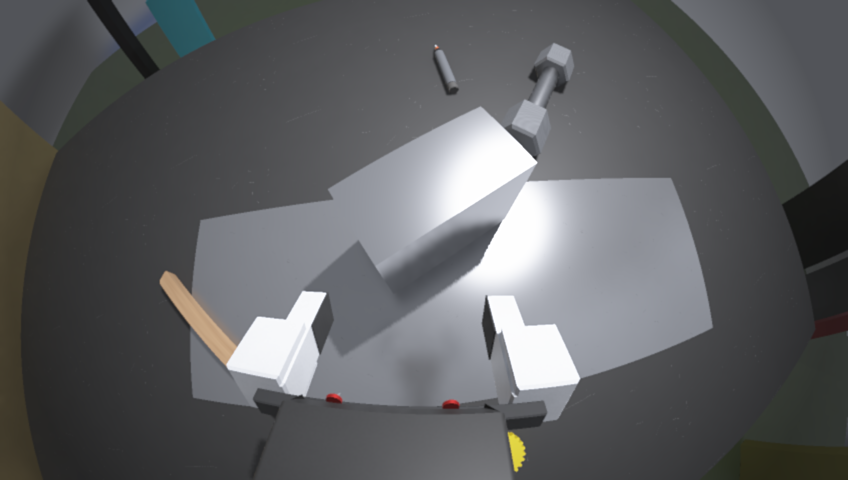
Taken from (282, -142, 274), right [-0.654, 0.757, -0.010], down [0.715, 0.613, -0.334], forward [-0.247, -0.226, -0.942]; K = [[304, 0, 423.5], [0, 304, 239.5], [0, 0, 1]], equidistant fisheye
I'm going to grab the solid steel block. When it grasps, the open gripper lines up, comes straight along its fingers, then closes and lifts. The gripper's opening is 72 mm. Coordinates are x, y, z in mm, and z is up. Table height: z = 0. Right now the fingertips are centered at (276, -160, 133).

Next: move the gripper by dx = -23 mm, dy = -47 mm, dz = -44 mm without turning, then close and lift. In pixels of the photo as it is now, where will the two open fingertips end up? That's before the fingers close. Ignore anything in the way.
(327, 241) and (435, 242)

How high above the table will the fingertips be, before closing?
89 mm

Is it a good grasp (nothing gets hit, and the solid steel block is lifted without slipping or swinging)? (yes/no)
no

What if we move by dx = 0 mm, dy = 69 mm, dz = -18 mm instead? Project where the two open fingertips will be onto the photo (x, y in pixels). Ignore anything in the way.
(439, 397) and (571, 388)

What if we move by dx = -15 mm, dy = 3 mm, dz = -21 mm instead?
(365, 295) and (498, 297)
